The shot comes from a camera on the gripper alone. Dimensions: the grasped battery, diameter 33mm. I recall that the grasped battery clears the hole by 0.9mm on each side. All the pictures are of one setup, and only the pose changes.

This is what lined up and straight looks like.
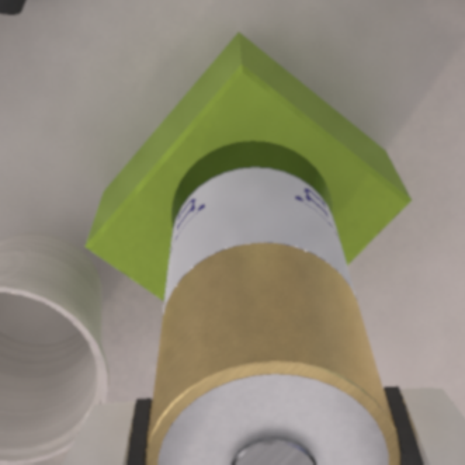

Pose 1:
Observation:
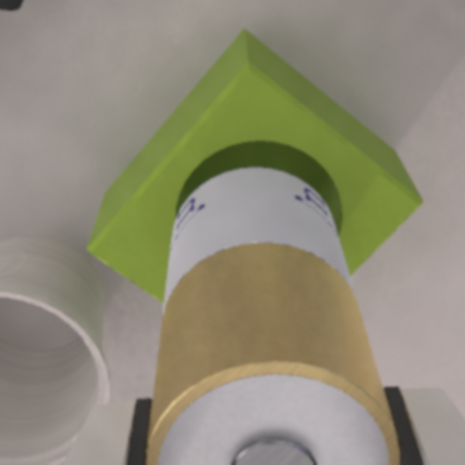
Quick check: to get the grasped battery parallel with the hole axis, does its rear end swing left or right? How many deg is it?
0.0°
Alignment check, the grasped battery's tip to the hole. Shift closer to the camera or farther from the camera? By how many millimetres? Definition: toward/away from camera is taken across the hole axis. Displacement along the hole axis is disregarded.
1.8 mm closer
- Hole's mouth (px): (258, 218)
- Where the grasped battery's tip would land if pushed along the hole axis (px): (252, 227)
